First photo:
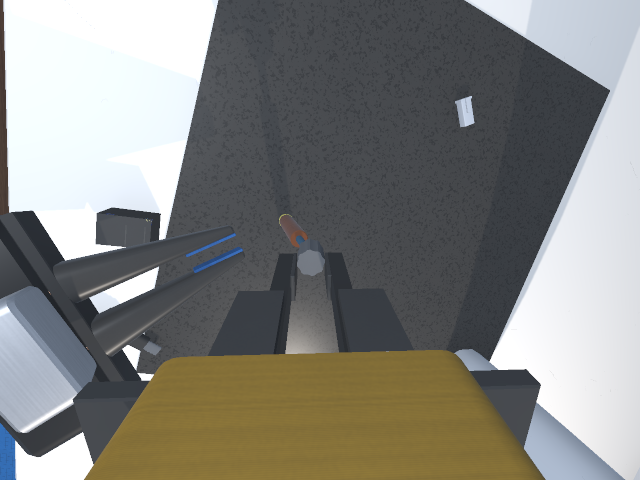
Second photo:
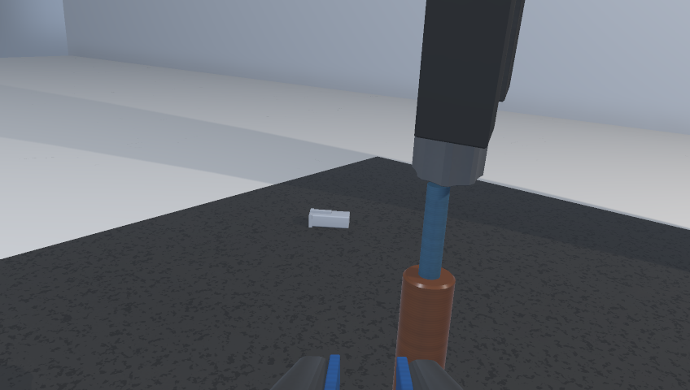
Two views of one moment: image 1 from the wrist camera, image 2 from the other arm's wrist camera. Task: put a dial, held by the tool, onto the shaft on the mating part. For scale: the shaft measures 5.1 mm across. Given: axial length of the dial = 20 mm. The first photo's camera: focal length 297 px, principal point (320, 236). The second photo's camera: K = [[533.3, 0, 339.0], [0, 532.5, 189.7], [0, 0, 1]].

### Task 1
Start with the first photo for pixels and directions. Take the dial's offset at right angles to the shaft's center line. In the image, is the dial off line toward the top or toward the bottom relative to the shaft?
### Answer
Toward the bottom
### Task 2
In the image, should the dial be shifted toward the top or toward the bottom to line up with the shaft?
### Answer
Toward the top
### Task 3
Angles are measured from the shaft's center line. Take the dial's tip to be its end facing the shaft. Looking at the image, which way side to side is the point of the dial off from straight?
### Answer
Right
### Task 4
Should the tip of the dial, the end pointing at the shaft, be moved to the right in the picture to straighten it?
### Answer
No
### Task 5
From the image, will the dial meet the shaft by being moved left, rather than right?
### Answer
Yes
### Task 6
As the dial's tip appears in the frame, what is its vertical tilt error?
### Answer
Tip tilted up
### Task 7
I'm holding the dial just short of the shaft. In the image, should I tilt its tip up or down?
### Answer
Down
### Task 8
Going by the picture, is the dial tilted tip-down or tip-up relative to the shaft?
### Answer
tip-up
